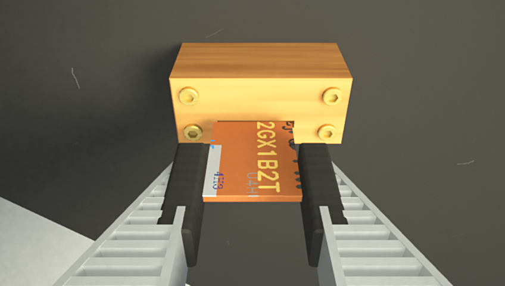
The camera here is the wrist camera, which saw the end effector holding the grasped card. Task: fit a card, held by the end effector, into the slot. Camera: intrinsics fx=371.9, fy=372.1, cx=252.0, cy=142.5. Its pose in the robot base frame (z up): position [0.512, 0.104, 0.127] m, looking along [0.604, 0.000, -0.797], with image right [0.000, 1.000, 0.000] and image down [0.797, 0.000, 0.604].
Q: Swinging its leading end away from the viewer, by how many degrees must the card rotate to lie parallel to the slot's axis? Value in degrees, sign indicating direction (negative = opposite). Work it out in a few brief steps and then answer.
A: Leading end at [252, 124]
30 mm back along its center line: [252, 193]
If it were straight, that would be at [252, 193]
The difference has a component of 0.1 px toward the viewer
At about 2.92 px/mm, that's 0.1 / 2.92 = 0.0 mm
Its rear end leans asin(0.0 / 30) = 0° that way
So: 0
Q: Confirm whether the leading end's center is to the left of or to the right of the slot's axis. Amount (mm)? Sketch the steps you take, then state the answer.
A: Leading end at [252, 124], slot at [256, 124]
Gap along the axis ≈ 4.0 mm
Pushed straight in, it lands at [252, 117]
Its miss has a component of 3.4 px to the left
Scale that way ≈ 3.12 px/mm
Offset = 3.4 / 3.12 = 1.1 mm
So: 1.1 mm left
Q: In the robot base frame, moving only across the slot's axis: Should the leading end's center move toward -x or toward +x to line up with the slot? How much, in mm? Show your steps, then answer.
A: Move to the right ≈ 1.1 mm, along [-0.01, 1.00, 0.00]
Move away from the viewer ≈ 2.7 mm, along [1.00, 0.01, 0.00]
x: 1.1 × -0.01 + 2.7 × 1.0 = 2.7 mm
So: 2.7 mm +x
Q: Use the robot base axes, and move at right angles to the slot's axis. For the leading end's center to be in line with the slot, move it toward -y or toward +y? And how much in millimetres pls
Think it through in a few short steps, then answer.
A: Move to the right ≈ 1.1 mm, along [-0.01, 1.00, 0.00]
Move away from the viewer ≈ 2.7 mm, along [1.00, 0.01, 0.00]
y: 1.1 × 1.0 + 2.7 × 0.01 = 1.1 mm
So: 1.1 mm +y
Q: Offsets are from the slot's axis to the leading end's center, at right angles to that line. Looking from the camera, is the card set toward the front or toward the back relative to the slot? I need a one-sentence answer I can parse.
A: It is set toward the front.
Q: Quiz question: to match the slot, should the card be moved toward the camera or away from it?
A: Away from it
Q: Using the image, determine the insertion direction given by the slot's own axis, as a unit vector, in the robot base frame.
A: [0.00, 0.00, -1.00]
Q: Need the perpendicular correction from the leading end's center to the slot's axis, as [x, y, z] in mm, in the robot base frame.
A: [2.7, 1.1, 0.0]
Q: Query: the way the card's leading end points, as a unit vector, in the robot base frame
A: [0.00, 0.00, -1.00]
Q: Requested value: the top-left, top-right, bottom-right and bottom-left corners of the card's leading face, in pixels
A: [213, 121], [291, 121], [291, 127], [214, 127]
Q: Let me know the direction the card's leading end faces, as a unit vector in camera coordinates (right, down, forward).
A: [0.00, -0.60, 0.80]
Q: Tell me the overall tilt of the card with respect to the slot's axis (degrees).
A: 0
